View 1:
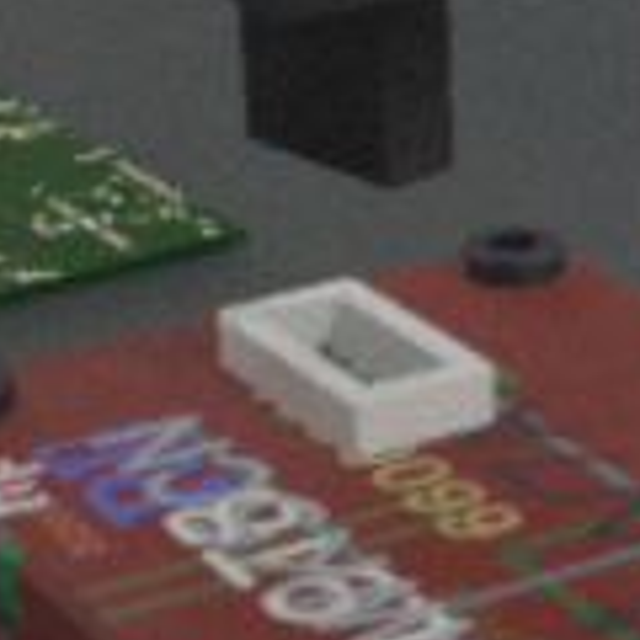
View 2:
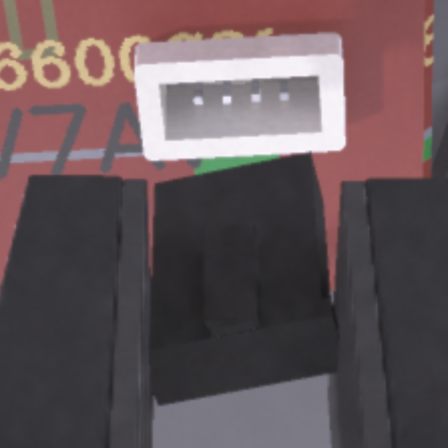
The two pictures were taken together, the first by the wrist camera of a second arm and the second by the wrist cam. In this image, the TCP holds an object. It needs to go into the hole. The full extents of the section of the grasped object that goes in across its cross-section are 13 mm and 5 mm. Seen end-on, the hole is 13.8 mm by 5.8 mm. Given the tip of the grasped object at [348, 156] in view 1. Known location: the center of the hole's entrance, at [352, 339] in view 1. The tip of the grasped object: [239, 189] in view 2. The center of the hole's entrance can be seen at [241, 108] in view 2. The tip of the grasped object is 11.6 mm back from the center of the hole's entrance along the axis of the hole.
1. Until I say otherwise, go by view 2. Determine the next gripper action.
Roll the object 10° clockwise, as seen from its rear end. Then guide it straight in.
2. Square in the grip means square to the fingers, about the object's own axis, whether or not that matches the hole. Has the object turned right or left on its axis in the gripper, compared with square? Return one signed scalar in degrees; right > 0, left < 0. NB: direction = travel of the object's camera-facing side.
-14
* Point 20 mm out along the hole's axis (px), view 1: [337, 14]
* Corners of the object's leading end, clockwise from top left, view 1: [247, 141], [312, 121], [454, 171], [387, 193]
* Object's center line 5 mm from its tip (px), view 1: [344, 73]
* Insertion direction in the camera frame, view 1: [0.04, 0.88, 0.47]
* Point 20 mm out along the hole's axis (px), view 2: [245, 252]
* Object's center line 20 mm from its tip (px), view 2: [243, 349]
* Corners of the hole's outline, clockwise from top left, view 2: [158, 83], [320, 75], [322, 132], [164, 141]
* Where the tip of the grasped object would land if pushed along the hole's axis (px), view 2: [237, 109]
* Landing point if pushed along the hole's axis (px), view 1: [357, 340]
